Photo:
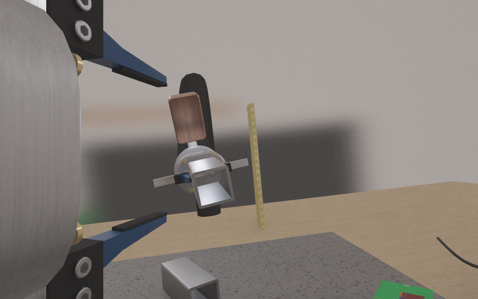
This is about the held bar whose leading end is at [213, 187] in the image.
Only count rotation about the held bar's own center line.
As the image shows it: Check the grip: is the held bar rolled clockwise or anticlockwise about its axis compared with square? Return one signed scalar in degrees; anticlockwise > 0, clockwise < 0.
0
